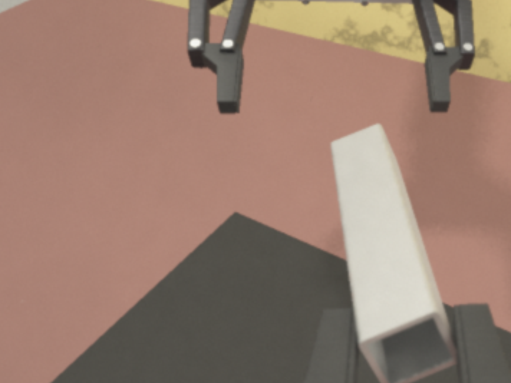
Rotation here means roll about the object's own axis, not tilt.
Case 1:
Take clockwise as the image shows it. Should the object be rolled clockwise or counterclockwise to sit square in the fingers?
Clockwise

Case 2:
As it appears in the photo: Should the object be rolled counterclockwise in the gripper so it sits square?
No

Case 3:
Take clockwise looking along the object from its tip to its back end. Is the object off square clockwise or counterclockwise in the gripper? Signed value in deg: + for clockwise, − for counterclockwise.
+18.1

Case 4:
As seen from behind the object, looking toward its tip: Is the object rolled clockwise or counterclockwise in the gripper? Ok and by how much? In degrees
Counterclockwise, 18.1°
